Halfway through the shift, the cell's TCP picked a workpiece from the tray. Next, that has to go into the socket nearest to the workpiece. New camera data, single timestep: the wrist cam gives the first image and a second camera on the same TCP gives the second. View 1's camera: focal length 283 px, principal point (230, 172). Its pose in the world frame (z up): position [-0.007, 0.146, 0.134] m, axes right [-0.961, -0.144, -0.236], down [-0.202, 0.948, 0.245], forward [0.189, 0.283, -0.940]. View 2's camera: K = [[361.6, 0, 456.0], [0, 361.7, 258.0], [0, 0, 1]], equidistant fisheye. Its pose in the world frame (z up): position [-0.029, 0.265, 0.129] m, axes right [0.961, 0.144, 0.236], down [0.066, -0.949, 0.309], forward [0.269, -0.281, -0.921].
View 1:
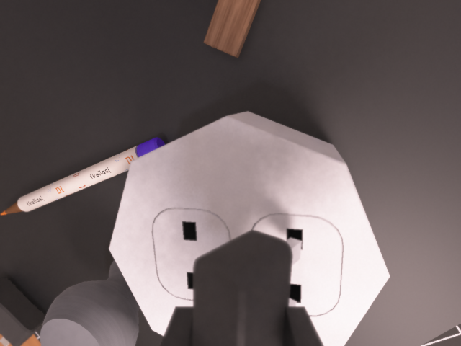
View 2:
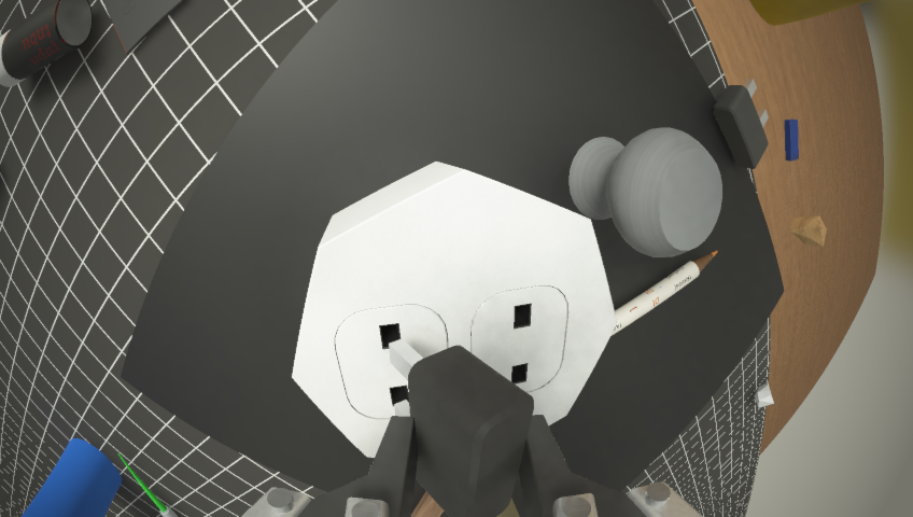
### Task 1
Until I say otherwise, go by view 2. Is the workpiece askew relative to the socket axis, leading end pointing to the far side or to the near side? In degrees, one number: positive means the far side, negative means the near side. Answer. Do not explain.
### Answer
-5
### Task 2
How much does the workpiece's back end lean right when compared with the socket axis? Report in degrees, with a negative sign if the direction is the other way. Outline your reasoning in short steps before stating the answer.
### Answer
Leading end at (397, 381)
30 mm back along its center line: (466, 449)
If it were straight, that would be at (412, 462)
The difference has a component of 56.2 px right
At about 4.52 px/mm, that's 56.2 / 4.52 = 12.4 mm
Its back end leans asin(12.4 / 30) = 24° that way, so its leading end points left
So: 24
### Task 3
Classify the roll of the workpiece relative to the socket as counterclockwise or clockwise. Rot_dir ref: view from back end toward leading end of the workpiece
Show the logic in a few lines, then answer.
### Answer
Across its leading end, its midline runs from (391, 383) to (403, 378)
Matched to the socket, that would run from (391, 384) to (403, 378)
So it's rolled about 2° clockwise
So: clockwise
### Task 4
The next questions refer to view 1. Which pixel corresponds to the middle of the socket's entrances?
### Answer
(294, 266)
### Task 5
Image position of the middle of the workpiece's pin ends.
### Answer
(293, 277)
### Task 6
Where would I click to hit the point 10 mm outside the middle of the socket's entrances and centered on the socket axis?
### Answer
(293, 283)
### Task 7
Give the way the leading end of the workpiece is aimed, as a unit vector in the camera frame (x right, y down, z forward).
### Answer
[0.62, -0.14, 0.77]
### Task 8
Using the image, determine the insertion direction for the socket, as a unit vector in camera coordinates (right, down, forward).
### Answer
[0.24, -0.24, 0.94]
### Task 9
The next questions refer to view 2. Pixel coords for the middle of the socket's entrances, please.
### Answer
(395, 368)
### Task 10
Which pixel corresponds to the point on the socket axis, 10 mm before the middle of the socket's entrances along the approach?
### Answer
(398, 388)
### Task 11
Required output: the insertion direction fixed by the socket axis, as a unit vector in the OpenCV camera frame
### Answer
[-0.24, -0.31, 0.92]
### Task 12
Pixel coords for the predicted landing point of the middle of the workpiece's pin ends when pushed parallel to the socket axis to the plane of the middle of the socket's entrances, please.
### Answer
(395, 367)
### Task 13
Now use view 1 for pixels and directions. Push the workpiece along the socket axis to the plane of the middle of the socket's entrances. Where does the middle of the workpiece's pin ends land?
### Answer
(293, 266)
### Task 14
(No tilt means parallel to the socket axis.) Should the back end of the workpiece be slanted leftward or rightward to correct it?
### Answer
It should be slanted rightward.
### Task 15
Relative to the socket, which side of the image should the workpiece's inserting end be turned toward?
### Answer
Left
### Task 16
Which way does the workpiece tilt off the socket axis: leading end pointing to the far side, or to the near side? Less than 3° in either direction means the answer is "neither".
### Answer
far side
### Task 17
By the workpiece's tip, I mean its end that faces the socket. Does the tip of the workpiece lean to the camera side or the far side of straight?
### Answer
It leans to the far side, by 4°.
